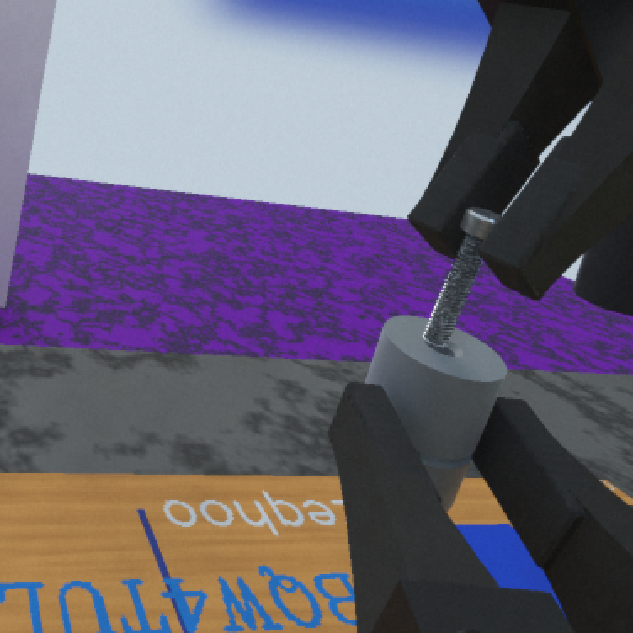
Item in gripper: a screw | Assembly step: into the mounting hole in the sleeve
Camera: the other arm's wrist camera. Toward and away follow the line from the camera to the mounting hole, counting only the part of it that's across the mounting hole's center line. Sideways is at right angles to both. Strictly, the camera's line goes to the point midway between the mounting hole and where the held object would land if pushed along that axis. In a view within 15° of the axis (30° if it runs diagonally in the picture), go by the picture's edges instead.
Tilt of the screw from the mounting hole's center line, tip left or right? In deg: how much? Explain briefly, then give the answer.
Tip at (434, 341)
20 mm back along its center line: (479, 236)
If it were straight, that would be at (473, 234)
The difference has a component of 6.2 px right
At about 7.22 px/mm, that's 6.2 / 7.22 = 0.9 mm
Its tail end leans asin(0.9 / 20) = 3° that way, so its tip points left
Answer: left, 3 deg

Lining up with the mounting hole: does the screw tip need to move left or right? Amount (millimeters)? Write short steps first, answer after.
Tip at (434, 341), mounting hole at (443, 346)
Gap along the axis ≈ 1.5 mm
Pushed straight in, it lands at (431, 348)
Its miss has a component of 10.4 px left
Scale that way ≈ 6.77 px/mm
Offset = 10.4 / 6.77 = 1.5 mm
Answer: right, 1.5 mm

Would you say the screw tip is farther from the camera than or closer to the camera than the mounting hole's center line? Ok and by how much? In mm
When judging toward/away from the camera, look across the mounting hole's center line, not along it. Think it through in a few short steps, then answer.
Tip at (434, 341), mounting hole at (443, 346)
Gap along the axis ≈ 1.5 mm
Pushed straight in, it lands at (431, 348)
Its miss has a component of 6.5 px closer to the camera
Scale that way ≈ 2.4 px/mm
Offset = 6.5 / 2.4 = 2.7 mm
Answer: closer, 2.7 mm
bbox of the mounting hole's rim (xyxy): [429, 338, 457, 353]
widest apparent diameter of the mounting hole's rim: 29 px
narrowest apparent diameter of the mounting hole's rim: 10 px
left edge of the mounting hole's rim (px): (429, 340)
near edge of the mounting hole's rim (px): (441, 351)
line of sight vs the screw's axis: 67 deg
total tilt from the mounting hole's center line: 3 deg
